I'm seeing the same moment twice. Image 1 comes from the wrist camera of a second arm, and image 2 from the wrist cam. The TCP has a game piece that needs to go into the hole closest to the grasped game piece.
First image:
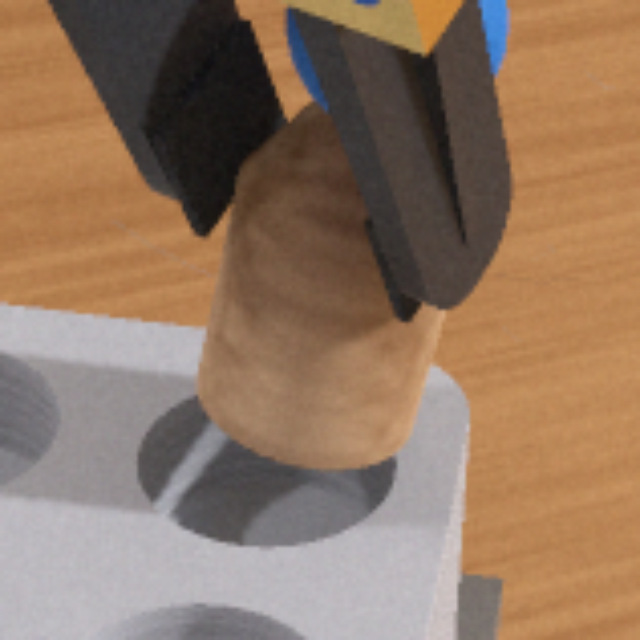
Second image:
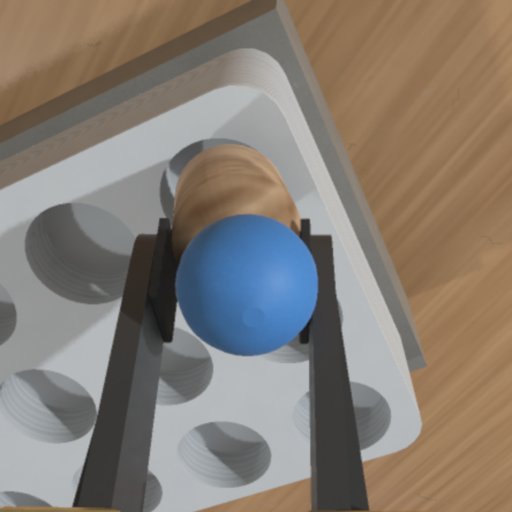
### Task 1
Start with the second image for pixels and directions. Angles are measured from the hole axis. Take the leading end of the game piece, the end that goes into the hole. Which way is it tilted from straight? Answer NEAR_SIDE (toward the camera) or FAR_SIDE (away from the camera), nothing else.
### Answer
FAR_SIDE
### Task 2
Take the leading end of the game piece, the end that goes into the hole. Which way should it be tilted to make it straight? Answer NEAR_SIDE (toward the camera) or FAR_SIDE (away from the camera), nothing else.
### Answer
NEAR_SIDE
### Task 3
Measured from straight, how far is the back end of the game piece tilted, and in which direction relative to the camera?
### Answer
9°, toward the camera
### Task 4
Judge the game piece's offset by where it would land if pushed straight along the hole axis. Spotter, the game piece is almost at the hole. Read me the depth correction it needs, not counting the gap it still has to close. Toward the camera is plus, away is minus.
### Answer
-4 mm
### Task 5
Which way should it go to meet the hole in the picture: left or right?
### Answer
Left
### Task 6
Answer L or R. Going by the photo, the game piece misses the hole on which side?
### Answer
R
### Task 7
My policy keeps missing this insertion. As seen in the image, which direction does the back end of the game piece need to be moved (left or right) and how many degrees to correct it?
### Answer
Left, 6 degrees
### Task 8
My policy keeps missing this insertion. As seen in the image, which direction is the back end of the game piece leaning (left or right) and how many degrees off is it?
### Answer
Right, 6 degrees
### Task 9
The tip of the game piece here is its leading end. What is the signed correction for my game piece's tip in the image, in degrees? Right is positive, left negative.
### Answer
6°
